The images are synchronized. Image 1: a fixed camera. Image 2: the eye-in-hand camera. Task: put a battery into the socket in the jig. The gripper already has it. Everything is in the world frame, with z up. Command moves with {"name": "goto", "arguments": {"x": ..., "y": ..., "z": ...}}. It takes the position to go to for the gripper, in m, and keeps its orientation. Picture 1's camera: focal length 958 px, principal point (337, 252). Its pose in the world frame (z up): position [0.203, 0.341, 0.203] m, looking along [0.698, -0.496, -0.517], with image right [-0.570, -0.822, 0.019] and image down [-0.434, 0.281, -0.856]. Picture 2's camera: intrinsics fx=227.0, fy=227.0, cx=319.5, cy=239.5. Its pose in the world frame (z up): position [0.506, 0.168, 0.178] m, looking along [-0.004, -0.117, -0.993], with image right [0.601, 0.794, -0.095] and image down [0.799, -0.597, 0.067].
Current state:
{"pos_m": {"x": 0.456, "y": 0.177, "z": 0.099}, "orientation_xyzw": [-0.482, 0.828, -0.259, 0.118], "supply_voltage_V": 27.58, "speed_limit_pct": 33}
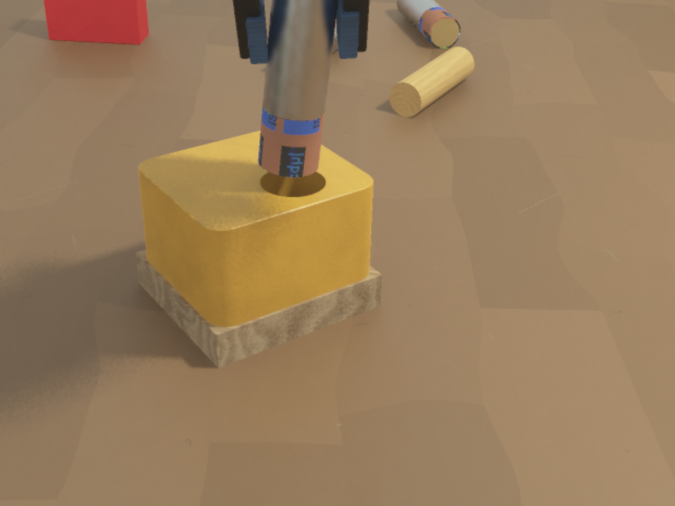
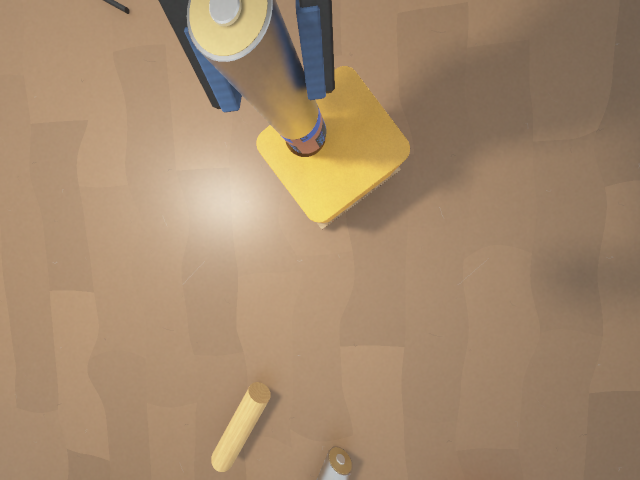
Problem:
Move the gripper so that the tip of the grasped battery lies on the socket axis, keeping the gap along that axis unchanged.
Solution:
{"name": "goto", "arguments": {"x": 0.454, "y": 0.176, "z": 0.099}}
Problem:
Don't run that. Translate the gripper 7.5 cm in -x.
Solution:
{"name": "goto", "arguments": {"x": 0.381, "y": 0.177, "z": 0.099}}
